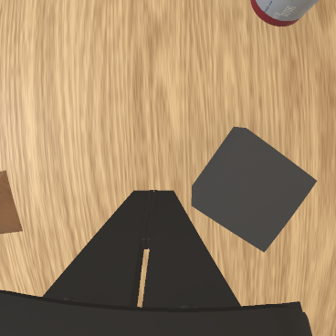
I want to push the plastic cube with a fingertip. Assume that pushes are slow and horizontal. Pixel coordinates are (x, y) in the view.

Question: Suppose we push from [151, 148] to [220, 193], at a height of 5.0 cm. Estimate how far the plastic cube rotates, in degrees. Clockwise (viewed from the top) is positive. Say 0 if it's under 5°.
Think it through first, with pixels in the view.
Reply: In the view, it goes mostly right.
The center of mass is at [248, 184]. Projected to the push's height, it's at [254, 191].
The push's line passes below the center of mass.
Pushing right, below the center of mass, turns it counterclockwise.
Answer: -20
